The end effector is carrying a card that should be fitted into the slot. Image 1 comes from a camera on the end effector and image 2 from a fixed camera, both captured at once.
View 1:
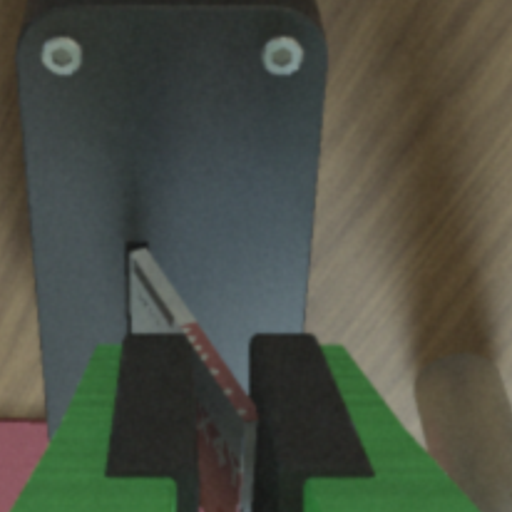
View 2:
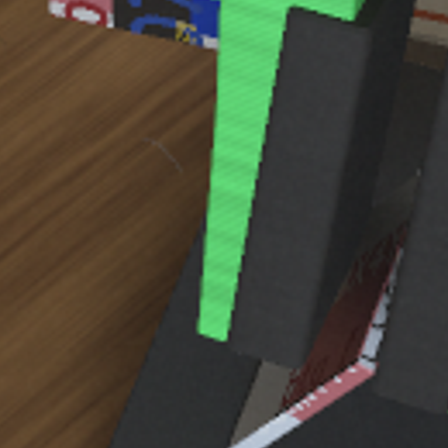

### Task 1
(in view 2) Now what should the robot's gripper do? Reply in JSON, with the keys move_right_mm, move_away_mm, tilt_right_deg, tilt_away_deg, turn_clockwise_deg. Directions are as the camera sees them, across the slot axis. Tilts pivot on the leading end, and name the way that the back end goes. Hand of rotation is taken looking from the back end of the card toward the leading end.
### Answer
{"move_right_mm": 0.0, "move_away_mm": 0.0, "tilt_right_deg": -23, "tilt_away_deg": 8, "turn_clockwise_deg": 0}
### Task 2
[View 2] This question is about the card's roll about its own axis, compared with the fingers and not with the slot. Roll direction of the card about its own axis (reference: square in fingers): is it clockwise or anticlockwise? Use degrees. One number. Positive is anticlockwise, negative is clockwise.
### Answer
-1
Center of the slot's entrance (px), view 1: (138, 317)
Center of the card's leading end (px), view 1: (137, 320)
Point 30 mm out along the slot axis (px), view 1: (132, 489)
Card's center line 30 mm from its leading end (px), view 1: (239, 481)
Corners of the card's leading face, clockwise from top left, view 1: (129, 251), (145, 247), (145, 383), (131, 388)
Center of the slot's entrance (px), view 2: (271, 364)
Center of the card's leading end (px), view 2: (271, 361)
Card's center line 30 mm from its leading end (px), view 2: (393, 272)
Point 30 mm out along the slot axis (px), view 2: (280, 221)
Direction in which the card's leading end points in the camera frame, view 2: [-0.41, 0.38, 0.83]
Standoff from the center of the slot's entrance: 0.0008 m
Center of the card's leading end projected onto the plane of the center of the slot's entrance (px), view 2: (271, 364)
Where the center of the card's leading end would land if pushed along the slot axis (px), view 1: (138, 317)
